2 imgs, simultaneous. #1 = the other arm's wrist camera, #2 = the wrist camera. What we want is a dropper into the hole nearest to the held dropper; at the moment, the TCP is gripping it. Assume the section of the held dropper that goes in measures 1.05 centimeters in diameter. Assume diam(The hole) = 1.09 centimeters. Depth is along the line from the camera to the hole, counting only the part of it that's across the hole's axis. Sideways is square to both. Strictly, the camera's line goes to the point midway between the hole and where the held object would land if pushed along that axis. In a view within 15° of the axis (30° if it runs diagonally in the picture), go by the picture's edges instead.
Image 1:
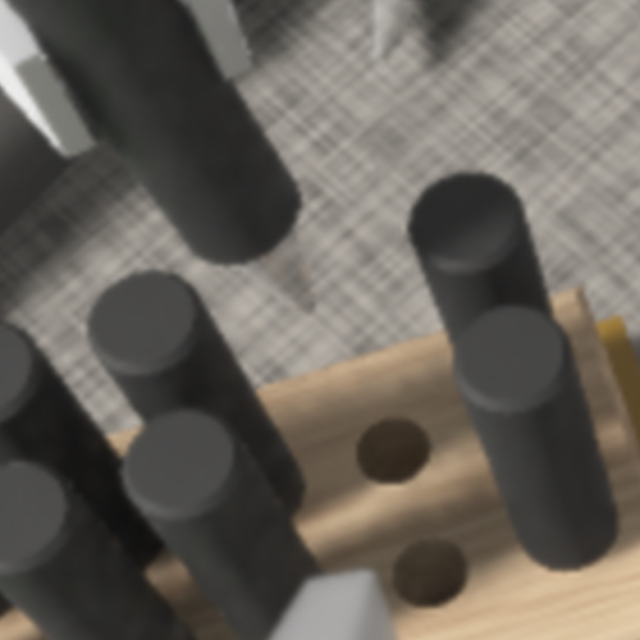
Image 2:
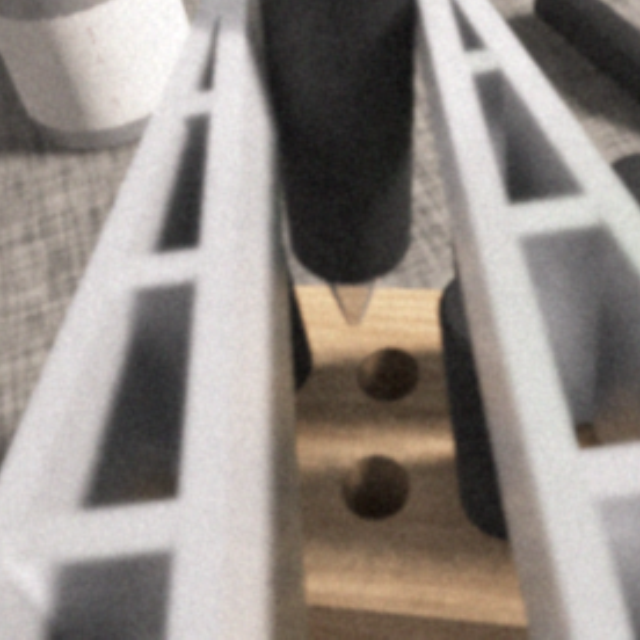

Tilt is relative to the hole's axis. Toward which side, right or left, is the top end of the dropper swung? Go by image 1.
left

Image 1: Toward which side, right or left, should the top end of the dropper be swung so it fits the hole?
right

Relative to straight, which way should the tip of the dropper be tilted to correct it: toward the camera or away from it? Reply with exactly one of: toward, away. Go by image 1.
away

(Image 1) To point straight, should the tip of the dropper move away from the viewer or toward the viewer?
away

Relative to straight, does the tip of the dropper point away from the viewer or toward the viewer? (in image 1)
toward

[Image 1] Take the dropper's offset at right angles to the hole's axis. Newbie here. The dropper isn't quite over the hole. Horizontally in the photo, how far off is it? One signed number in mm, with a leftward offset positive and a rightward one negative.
+2 mm

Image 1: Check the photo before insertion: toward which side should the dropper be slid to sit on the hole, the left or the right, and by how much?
The right, 2 mm

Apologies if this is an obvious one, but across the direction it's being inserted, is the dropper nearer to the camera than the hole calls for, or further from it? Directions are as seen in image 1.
nearer
